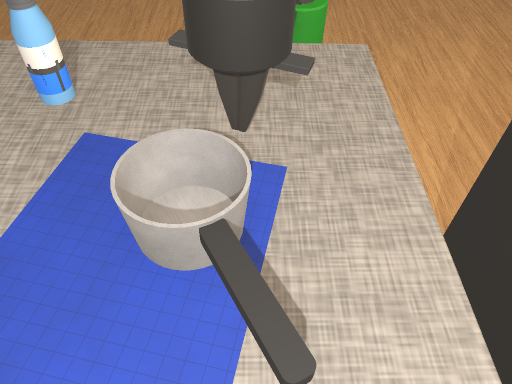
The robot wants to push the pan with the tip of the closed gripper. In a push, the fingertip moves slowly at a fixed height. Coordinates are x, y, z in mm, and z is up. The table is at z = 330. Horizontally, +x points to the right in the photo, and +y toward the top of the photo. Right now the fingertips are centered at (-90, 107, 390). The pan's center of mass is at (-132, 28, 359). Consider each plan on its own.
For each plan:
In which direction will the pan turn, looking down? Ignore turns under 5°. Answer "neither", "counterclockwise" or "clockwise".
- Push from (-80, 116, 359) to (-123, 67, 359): counterclockwise
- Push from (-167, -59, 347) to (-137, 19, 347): neither
